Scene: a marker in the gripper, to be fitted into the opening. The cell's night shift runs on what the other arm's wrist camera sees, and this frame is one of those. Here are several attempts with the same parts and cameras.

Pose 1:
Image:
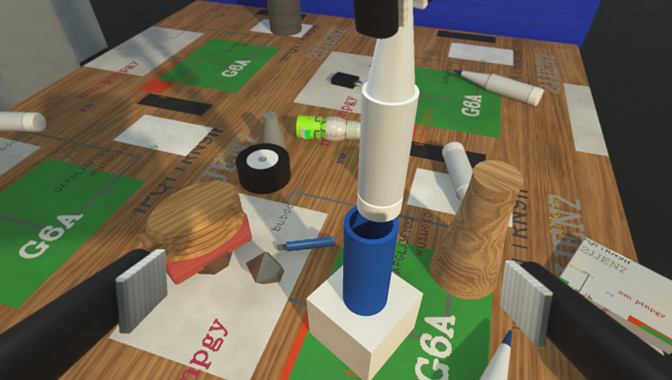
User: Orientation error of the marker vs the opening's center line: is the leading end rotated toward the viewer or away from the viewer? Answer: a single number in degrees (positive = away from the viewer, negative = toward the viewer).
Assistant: 1
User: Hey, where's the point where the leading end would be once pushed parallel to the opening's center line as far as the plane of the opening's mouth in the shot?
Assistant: (377, 220)
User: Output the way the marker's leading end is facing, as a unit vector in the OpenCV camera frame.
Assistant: [0.00, 0.72, 0.70]

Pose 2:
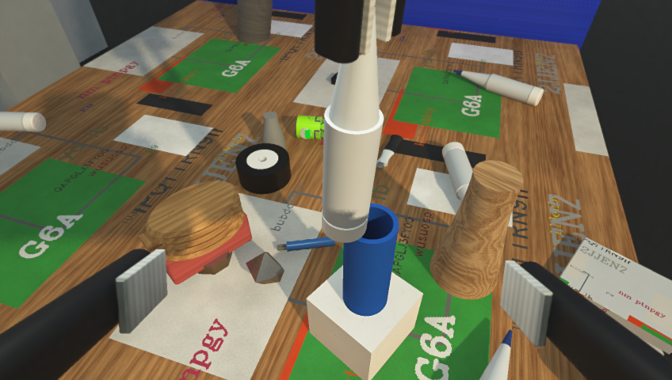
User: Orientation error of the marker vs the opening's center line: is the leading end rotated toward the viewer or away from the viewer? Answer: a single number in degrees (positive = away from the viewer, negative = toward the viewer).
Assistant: 3
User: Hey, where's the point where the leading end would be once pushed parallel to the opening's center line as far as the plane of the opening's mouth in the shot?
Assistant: (343, 233)
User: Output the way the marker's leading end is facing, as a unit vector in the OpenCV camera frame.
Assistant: [-0.05, 0.69, 0.72]

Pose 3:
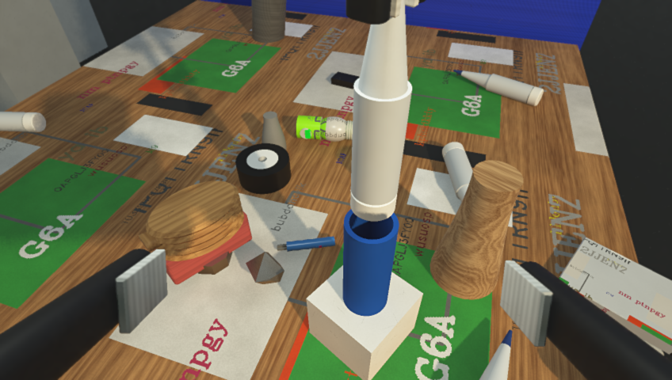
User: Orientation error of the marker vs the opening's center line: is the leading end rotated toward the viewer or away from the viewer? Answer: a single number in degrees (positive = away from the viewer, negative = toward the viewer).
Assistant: 0
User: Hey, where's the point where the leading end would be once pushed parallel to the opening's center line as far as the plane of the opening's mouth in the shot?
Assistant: (371, 222)
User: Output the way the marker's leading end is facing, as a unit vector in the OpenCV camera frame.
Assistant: [0.00, 0.72, 0.69]
